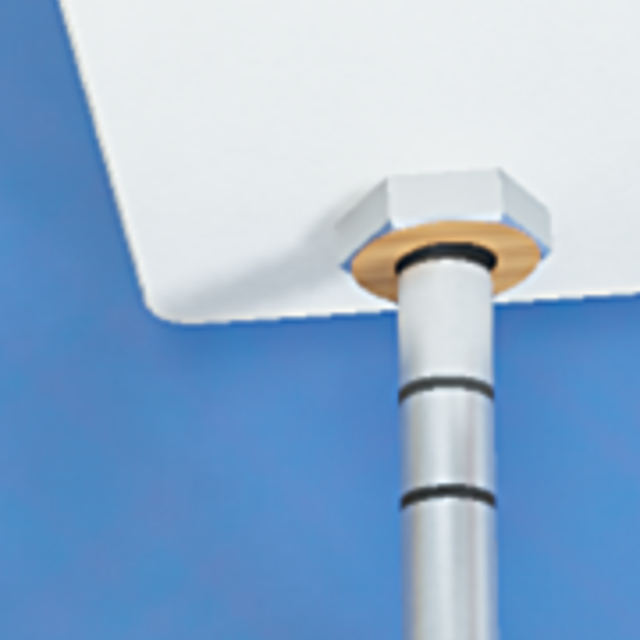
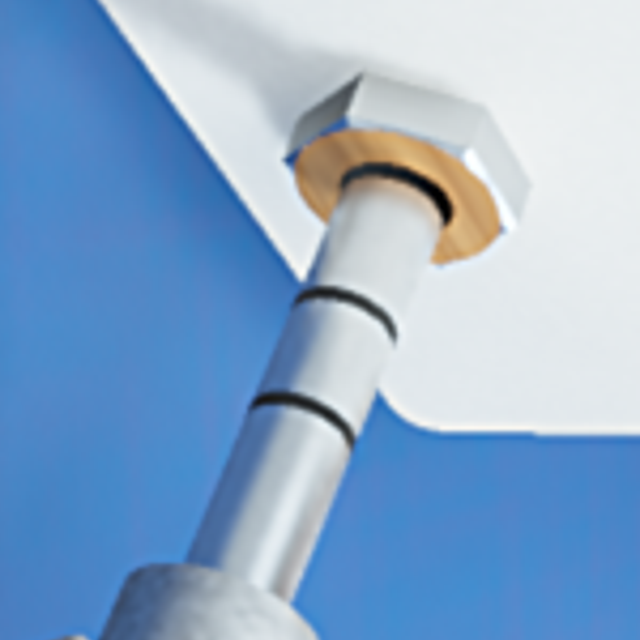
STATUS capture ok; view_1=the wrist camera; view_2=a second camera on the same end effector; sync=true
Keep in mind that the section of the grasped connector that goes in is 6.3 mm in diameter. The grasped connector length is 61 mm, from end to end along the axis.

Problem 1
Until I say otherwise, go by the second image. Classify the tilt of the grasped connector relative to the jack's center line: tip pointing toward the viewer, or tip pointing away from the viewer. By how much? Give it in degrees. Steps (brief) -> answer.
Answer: If it were straight, the grasped connector would be seen about 57° from end-on
It's seen about 54° from end-on
Its back end leans 57 - 54 = 3° toward the viewer, so its tip points away from the viewer
=> 3° away
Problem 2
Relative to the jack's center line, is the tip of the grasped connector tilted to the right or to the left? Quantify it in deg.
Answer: 2° right
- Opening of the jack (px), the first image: (445, 264)
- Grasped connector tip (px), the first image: (444, 268)
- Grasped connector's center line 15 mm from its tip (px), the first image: (447, 479)
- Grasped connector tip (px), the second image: (395, 200)
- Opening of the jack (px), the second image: (397, 198)
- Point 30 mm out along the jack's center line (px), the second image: (235, 635)
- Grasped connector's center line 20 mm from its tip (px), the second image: (281, 474)
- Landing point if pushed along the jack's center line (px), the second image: (396, 197)
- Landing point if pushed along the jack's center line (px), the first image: (443, 264)
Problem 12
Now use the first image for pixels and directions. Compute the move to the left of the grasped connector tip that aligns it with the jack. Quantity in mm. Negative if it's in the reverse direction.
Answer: -0.1
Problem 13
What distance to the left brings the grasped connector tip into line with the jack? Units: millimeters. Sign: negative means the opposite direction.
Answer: -0.1
